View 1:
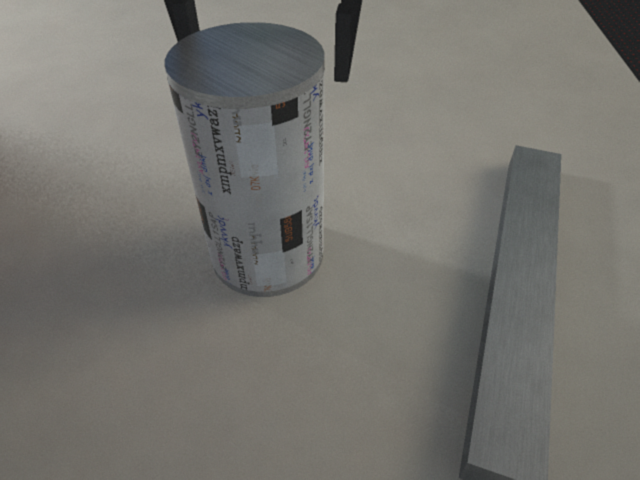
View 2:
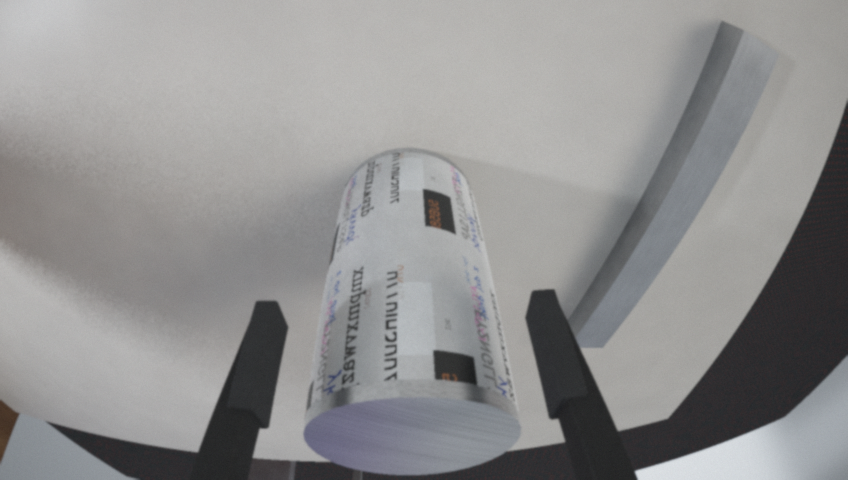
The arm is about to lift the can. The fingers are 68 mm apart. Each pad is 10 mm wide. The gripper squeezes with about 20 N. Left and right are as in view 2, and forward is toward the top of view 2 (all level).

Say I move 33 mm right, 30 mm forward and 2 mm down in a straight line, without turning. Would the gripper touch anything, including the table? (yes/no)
no
